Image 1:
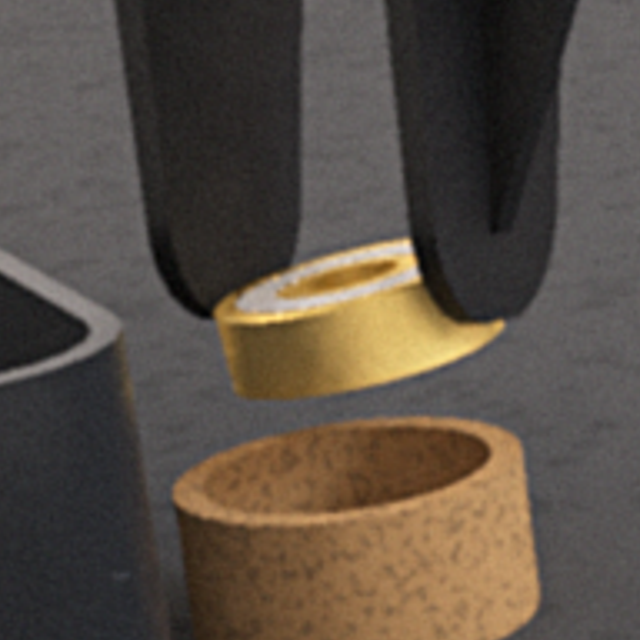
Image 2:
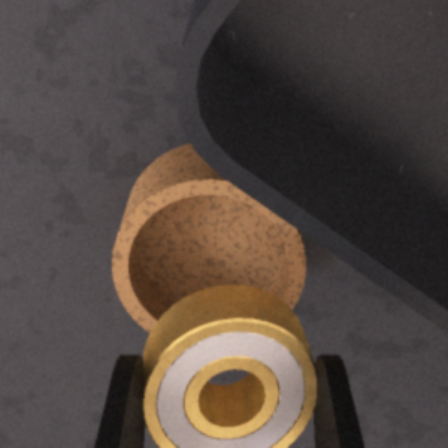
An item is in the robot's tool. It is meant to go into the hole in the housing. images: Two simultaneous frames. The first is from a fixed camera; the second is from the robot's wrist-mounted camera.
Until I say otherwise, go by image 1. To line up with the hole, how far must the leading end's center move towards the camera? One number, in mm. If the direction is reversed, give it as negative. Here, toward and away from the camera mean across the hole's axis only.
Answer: 10

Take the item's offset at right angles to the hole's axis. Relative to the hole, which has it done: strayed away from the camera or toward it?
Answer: away

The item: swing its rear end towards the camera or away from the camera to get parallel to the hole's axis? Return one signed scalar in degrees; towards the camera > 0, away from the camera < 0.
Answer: 3

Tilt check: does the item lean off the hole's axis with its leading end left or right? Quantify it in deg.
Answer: 7 degrees right
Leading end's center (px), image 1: (368, 356)
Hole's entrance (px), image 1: (346, 469)
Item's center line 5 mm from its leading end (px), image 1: (355, 305)
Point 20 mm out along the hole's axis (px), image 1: (317, 255)
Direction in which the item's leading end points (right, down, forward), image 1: [0.24, 0.94, 0.24]
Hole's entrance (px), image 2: (209, 268)
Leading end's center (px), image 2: (225, 358)
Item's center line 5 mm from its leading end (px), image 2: (229, 383)
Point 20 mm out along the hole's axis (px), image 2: (204, 363)
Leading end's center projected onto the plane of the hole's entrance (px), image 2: (226, 323)
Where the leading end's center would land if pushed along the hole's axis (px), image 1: (379, 433)
